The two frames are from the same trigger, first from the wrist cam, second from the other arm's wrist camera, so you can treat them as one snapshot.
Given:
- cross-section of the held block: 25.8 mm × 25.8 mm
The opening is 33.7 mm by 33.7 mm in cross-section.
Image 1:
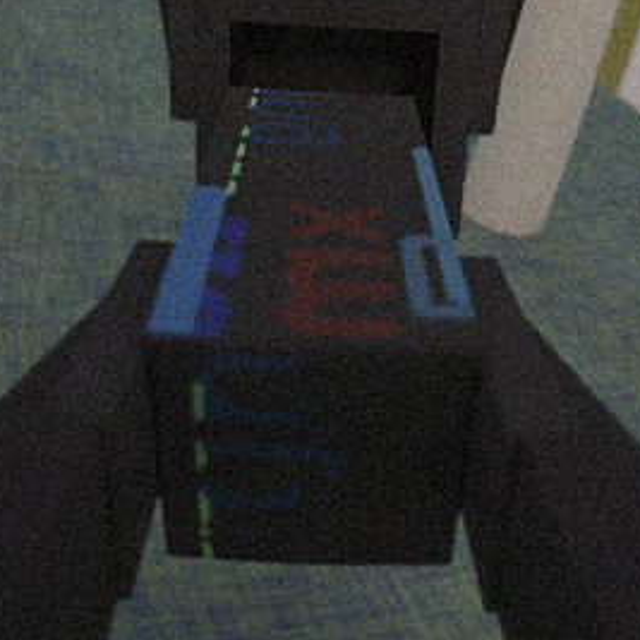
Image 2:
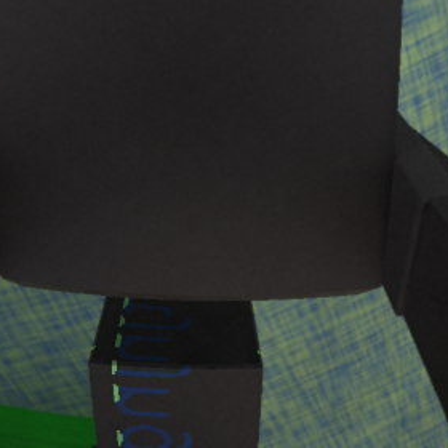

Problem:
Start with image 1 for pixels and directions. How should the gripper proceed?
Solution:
It's lined up and straight, so guide it straight in.
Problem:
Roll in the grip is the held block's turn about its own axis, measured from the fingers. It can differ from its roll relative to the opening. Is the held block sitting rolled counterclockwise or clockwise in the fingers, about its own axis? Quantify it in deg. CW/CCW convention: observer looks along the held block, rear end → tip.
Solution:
0 deg
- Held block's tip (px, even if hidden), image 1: (317, 174)
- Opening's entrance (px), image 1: (330, 126)
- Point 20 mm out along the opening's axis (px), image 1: (329, 174)
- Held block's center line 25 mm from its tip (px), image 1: (315, 257)
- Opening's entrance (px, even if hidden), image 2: (189, 228)
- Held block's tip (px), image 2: (177, 321)
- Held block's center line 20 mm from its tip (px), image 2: (178, 402)
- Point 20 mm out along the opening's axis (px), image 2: (187, 328)
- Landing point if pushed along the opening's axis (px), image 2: (177, 226)
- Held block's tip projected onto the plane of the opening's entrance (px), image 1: (319, 129)
